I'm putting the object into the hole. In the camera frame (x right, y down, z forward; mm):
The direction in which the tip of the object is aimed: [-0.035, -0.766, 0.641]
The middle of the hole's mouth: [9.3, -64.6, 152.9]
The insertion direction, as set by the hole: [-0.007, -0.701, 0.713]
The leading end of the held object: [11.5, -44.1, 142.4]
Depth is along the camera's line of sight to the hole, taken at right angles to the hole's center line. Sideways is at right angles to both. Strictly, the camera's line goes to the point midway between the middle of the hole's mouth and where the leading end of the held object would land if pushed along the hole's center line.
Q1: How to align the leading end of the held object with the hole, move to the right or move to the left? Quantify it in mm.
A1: 0.7 mm left
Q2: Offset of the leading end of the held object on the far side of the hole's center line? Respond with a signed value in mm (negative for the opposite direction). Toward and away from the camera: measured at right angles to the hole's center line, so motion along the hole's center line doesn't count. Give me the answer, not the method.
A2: 7.5
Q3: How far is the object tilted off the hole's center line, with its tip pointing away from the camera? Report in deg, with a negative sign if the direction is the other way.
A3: -6
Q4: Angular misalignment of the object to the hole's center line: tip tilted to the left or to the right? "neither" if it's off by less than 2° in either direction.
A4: neither
